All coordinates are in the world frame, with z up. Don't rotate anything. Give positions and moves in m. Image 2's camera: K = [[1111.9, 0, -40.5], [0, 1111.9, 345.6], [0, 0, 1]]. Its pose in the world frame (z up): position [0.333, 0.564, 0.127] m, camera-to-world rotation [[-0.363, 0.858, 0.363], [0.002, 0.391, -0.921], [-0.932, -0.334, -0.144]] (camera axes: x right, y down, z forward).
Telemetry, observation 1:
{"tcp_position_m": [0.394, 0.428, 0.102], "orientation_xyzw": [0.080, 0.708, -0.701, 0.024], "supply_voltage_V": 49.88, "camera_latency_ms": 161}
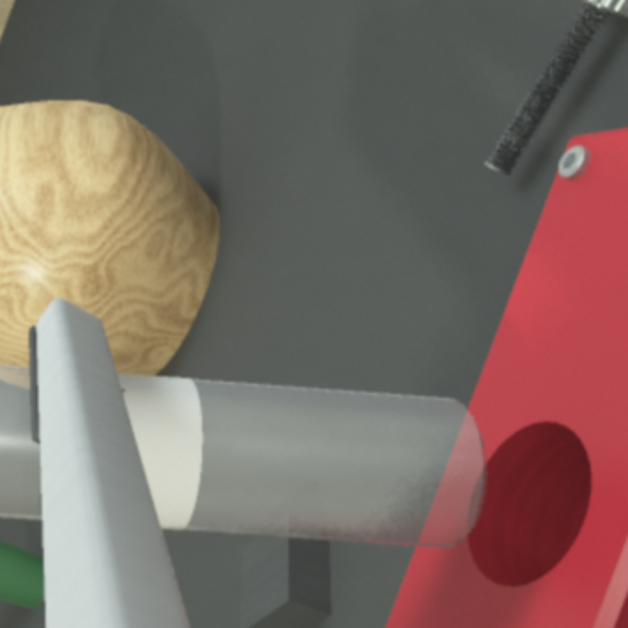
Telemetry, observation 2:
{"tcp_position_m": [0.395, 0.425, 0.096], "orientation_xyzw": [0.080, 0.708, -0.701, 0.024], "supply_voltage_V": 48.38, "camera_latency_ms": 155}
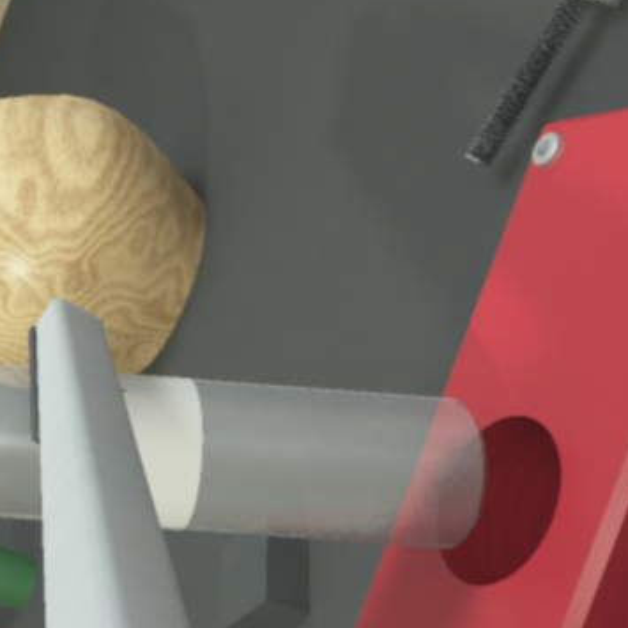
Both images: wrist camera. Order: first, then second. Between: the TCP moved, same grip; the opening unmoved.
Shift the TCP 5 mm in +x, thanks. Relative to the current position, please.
[0.005, 0.000, 0.000]
